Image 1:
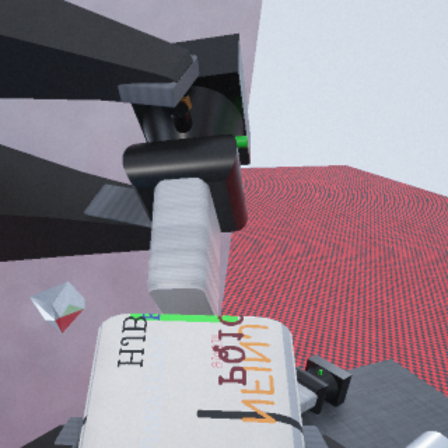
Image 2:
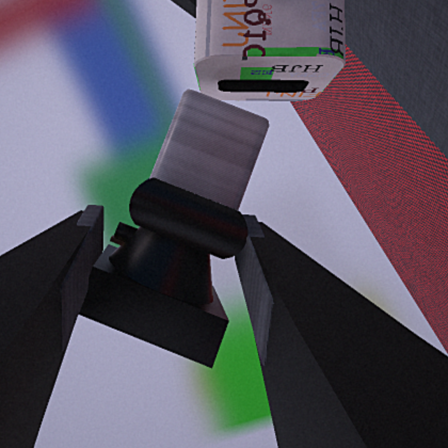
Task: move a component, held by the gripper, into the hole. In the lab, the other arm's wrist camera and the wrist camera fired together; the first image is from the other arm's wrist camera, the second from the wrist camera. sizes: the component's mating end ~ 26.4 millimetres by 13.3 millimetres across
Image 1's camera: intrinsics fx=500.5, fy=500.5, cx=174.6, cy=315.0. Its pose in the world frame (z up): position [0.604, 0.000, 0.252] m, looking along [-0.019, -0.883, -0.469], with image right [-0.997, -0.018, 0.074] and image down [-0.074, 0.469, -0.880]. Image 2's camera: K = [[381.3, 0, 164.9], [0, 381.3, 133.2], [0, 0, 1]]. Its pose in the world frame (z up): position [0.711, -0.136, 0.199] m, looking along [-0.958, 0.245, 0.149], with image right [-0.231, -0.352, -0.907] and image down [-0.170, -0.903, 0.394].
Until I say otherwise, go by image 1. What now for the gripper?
Swing the component's back end 18° farther from the camera, pivoting on its tip. Roll it 11° counterclockwise, as seen from its back end. Move the component 6.1 mm right and 10.9 mm farther from the camera. Then guide it straight in.

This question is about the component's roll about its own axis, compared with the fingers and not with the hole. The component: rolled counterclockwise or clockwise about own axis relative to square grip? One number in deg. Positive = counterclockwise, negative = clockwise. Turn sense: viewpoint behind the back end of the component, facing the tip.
-2

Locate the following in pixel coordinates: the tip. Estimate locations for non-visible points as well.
(185, 308)

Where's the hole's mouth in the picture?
(208, 362)

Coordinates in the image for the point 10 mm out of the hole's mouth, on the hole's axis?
(209, 330)

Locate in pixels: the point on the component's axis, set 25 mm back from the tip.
(189, 217)

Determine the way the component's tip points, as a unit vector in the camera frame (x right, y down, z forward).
[-0.05, 0.94, -0.33]

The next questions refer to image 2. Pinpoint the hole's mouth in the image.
(261, 86)

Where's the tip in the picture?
(225, 107)

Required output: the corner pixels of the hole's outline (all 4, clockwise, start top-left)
(217, 79), (311, 79), (302, 92), (218, 91)

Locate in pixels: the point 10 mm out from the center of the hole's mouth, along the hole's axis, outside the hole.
(260, 117)

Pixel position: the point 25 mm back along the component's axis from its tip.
(195, 186)

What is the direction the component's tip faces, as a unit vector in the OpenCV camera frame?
[0.36, -0.93, 0.09]

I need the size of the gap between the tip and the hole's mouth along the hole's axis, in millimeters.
8.5

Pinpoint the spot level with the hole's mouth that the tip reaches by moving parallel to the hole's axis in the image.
(226, 80)

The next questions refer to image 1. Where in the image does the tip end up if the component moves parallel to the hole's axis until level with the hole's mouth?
(184, 337)

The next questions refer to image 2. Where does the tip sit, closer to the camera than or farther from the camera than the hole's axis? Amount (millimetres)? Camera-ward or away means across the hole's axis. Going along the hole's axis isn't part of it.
6.5 mm closer

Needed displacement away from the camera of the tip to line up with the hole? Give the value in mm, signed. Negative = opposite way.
+6.5
